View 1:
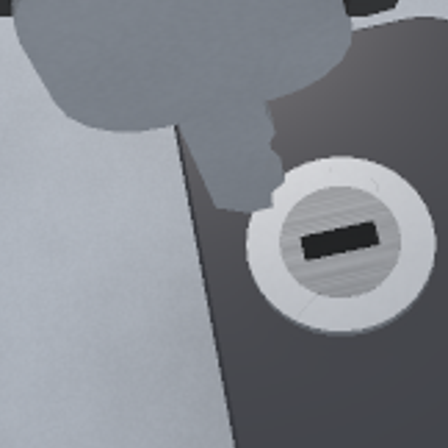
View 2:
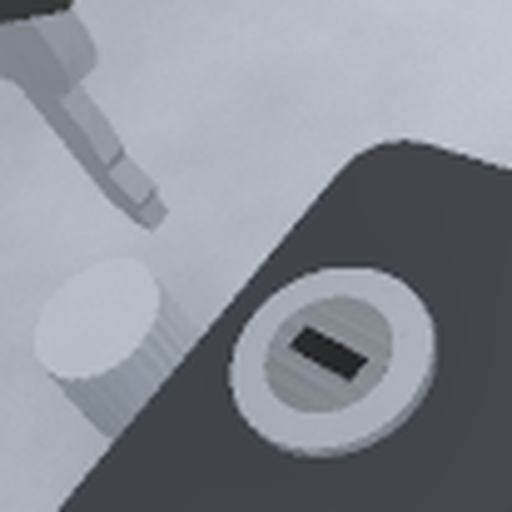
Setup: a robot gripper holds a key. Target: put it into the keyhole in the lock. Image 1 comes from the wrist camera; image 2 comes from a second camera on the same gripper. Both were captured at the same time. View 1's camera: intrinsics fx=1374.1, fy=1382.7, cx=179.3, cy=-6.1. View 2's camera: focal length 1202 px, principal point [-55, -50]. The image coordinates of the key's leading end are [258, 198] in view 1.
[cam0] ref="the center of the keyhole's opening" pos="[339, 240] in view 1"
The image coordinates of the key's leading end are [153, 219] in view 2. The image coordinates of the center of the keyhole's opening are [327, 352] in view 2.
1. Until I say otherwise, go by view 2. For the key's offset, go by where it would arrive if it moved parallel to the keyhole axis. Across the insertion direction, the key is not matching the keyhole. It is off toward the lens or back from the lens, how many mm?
Back from the lens, 6.8 mm.

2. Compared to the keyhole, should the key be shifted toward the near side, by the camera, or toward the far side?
Toward the near side, 6.8 mm.

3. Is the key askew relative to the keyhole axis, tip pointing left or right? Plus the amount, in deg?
Right, 0.8°

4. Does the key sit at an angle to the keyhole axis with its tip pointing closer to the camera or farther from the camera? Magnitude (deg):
Closer, 4.4°

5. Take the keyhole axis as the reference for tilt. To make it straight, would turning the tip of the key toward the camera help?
No

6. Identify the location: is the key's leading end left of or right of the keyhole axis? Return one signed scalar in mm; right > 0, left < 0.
-6.5

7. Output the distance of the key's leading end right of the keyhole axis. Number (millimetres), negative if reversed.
-6.5
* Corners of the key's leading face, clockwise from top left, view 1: [244, 190], [268, 184], [273, 207], [249, 213]
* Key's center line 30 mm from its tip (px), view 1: [199, 48]
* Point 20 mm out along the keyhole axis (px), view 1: [330, 162]
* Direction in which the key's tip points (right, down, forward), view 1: [0.22, 0.56, 0.80]
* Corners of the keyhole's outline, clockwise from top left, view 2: [305, 324], [369, 358], [350, 383], [287, 347]
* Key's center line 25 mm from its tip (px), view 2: [22, 50]
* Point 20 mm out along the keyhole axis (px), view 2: [242, 235]
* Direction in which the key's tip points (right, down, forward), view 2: [0.58, 0.75, 0.31]
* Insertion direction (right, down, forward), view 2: [0.56, 0.73, 0.39]
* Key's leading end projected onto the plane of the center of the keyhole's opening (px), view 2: [251, 348]
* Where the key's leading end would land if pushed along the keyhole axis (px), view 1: [277, 284]

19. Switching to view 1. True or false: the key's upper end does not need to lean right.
false

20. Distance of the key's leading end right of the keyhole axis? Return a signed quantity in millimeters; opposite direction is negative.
-8.3

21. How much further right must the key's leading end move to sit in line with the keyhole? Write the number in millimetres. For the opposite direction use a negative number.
8.3
